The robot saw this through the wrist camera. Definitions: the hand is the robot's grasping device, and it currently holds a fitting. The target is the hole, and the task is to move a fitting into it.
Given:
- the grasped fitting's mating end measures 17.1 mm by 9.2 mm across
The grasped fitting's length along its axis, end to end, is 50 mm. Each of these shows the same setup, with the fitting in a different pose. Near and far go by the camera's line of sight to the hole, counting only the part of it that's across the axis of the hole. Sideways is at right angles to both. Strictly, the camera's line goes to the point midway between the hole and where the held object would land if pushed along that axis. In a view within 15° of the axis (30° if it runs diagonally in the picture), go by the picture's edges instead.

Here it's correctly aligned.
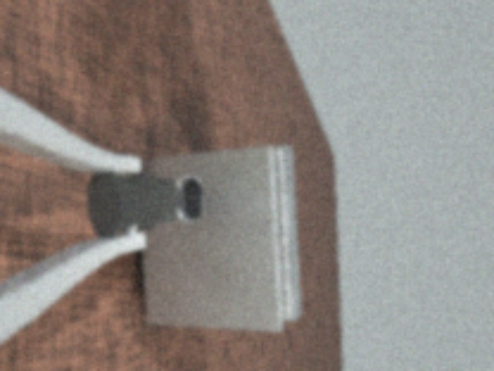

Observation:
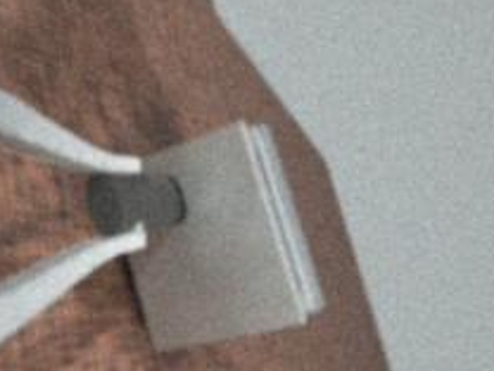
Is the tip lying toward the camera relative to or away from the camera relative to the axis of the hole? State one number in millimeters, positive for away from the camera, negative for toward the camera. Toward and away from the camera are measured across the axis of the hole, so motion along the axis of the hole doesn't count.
0
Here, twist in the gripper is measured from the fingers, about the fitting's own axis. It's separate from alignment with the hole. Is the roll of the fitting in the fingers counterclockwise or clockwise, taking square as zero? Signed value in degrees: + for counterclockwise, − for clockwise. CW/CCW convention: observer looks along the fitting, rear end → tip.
14
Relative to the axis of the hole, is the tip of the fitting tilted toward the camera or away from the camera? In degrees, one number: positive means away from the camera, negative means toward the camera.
0
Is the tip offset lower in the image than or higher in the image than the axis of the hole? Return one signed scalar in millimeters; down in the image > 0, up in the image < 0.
0
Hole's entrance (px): (169, 200)

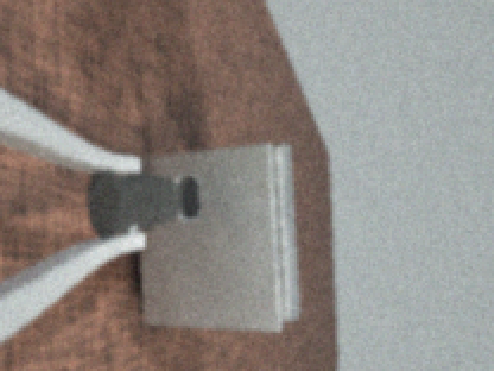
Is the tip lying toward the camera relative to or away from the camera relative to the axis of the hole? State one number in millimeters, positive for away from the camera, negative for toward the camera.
0
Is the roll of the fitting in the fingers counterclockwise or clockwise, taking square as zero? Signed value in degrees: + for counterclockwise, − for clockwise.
0
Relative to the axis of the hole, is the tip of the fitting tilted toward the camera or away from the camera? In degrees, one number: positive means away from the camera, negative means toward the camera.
-1
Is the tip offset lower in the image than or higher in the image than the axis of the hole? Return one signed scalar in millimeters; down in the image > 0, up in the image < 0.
0
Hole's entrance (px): (188, 198)

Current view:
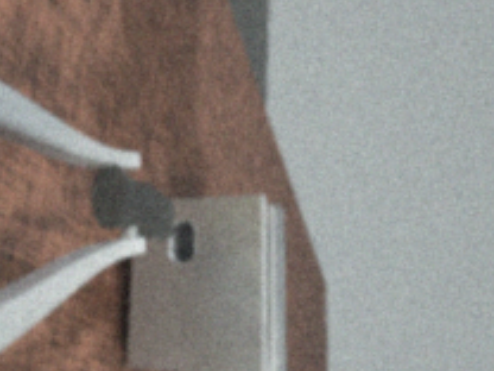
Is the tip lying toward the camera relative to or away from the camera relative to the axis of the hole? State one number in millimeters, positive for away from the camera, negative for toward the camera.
-1
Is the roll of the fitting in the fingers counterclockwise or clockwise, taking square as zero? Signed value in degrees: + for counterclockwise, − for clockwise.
-1
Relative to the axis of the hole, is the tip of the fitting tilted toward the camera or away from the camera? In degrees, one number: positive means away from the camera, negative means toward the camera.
4
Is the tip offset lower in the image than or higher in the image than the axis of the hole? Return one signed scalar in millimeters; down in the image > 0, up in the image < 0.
-4
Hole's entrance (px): (182, 241)

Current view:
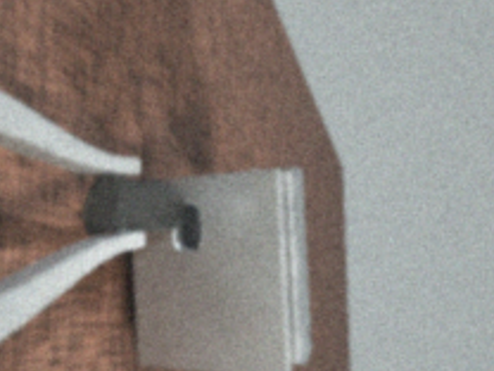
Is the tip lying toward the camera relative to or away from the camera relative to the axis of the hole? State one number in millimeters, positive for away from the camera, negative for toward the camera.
5
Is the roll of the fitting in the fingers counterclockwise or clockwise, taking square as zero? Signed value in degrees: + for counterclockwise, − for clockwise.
-24
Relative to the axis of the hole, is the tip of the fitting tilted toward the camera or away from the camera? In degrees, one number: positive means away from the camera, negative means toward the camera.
-1
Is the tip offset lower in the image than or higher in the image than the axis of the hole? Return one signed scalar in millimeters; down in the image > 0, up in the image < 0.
-7
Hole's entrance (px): (187, 226)

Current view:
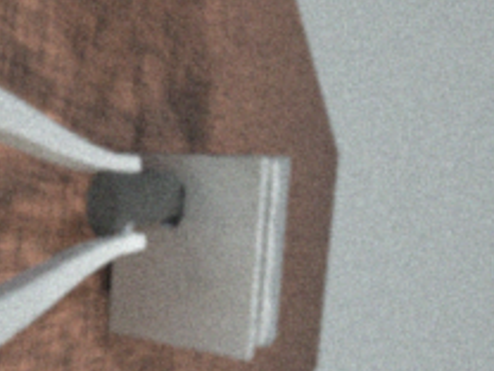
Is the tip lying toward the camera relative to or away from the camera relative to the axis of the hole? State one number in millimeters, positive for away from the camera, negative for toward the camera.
0
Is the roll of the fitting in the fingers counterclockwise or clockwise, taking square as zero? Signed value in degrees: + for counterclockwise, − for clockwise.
-11
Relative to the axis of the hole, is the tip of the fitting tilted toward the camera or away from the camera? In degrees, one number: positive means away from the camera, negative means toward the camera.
-1
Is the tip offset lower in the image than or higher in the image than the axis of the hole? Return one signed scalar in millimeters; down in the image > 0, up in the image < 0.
-3
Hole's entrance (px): (170, 203)

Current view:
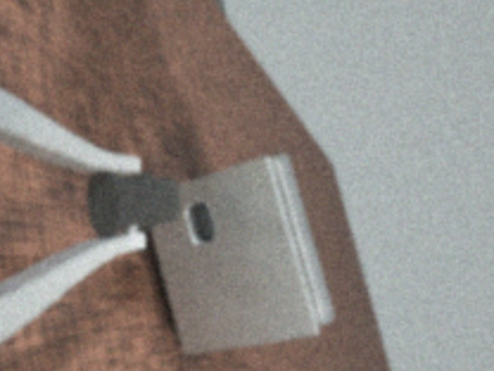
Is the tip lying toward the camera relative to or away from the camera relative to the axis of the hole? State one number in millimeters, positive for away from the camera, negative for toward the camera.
1
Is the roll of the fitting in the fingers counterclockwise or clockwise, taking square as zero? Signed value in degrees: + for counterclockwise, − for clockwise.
0
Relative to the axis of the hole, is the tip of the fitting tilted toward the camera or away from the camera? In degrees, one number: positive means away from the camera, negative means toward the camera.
0
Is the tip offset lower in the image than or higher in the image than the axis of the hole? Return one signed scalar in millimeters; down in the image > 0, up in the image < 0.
-11
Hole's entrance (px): (200, 222)

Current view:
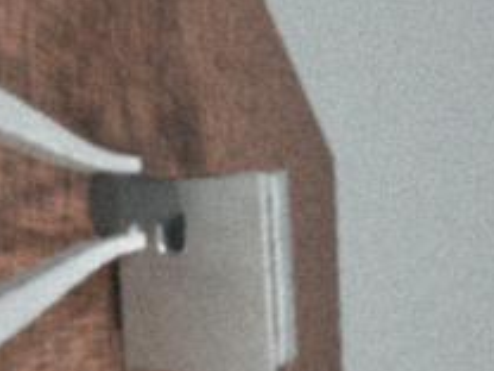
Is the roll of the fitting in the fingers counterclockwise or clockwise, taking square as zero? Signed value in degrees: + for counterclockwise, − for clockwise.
0
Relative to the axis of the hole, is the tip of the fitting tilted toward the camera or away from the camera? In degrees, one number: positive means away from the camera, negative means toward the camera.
0
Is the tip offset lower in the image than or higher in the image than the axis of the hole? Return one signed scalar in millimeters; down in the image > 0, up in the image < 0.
-12
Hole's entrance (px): (172, 230)
